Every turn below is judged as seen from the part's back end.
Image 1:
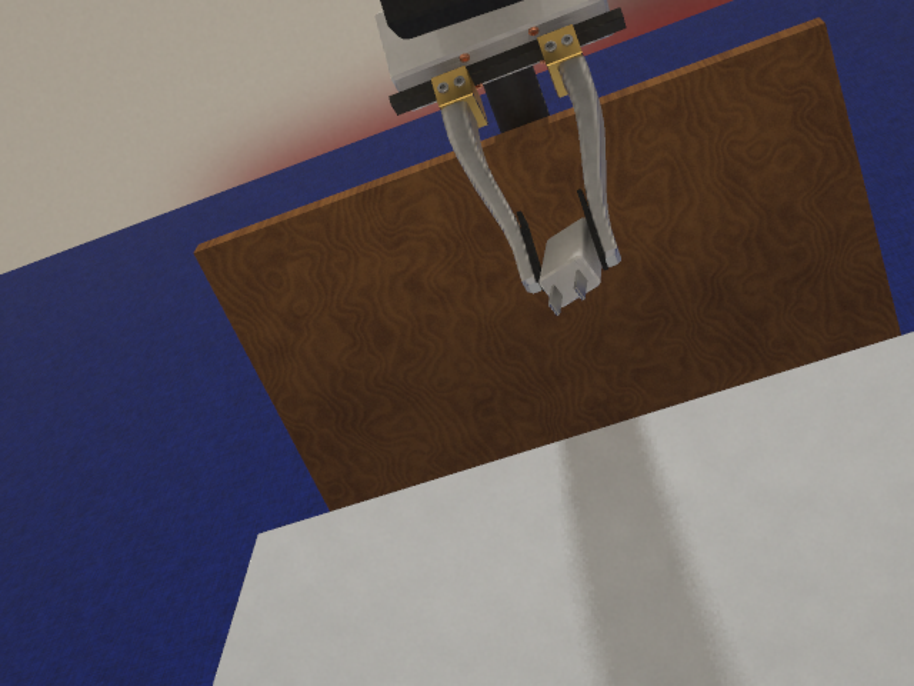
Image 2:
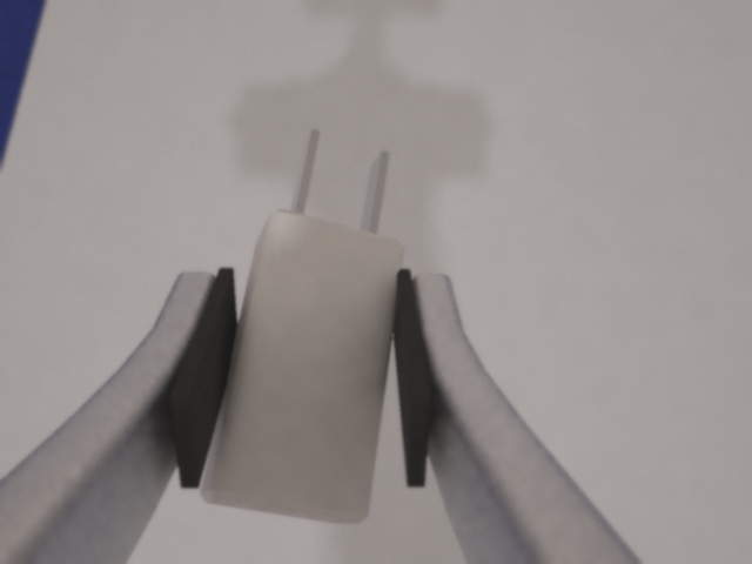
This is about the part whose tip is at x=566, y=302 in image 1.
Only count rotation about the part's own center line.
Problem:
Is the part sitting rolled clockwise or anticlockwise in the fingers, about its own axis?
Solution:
Clockwise
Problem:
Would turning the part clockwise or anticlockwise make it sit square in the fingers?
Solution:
Anticlockwise
